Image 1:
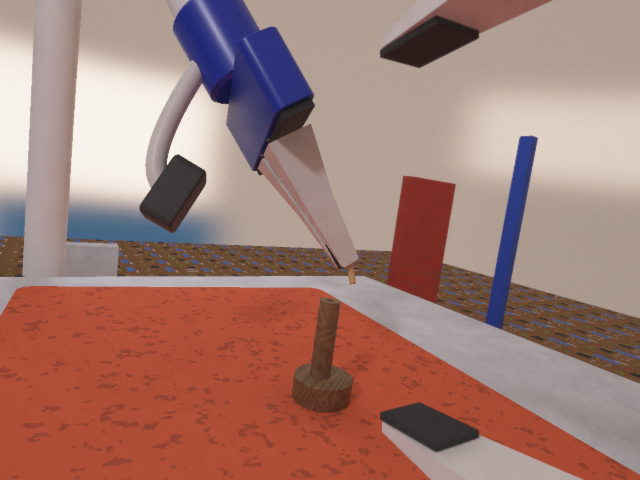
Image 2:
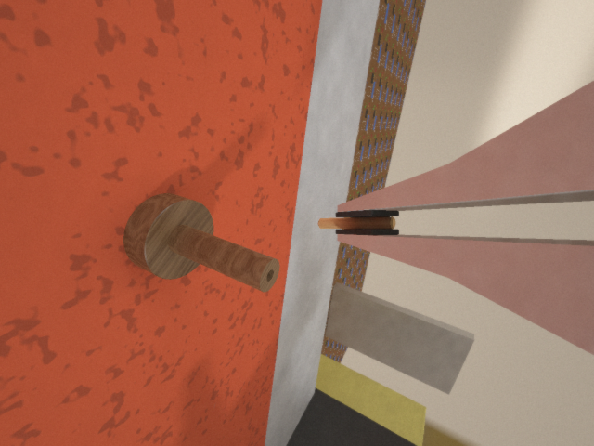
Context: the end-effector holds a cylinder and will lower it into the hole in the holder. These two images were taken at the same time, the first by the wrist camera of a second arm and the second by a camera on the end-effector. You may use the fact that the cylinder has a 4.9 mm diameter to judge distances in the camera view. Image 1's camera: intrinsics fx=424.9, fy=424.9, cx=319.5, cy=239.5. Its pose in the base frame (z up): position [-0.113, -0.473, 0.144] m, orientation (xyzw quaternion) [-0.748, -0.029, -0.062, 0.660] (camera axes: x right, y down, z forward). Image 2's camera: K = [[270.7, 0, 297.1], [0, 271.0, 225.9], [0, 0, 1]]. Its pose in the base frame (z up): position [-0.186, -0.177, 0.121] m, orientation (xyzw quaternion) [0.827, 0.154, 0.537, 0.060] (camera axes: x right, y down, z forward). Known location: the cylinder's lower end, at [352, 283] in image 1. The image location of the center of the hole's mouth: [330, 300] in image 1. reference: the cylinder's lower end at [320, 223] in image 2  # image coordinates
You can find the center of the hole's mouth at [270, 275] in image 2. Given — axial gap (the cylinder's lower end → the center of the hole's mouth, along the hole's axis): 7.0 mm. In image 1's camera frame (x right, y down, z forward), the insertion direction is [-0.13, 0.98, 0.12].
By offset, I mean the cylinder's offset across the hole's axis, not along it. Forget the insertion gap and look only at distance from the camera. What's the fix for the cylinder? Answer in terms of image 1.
Move it toward the camera.

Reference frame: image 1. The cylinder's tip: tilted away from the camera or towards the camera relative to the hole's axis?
Towards

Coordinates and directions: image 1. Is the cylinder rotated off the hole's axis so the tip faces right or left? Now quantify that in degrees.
Right, 17 degrees

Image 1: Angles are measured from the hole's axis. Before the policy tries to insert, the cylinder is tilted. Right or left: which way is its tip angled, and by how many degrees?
Right, 17 degrees

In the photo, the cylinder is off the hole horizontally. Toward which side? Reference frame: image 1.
The right side

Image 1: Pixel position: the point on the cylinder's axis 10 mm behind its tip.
[350, 270]

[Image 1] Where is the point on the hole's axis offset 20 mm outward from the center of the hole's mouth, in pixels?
[334, 271]

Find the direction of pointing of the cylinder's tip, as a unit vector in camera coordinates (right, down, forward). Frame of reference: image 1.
[0.16, 0.98, -0.08]

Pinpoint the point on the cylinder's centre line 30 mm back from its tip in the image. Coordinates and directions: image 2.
[382, 222]

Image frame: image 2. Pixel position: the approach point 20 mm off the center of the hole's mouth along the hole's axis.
[313, 293]

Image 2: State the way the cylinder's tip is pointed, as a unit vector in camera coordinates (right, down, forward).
[-0.78, 0.00, 0.63]

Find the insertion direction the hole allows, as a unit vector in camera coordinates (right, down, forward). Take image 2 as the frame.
[-0.87, -0.26, 0.42]

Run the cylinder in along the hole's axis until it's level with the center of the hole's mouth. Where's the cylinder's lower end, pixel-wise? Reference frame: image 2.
[307, 219]

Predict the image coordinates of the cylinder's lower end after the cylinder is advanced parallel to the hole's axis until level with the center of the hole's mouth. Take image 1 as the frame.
[351, 293]

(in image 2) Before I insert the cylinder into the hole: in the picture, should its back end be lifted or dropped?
Dropped

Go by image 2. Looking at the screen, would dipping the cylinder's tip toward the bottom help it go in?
No
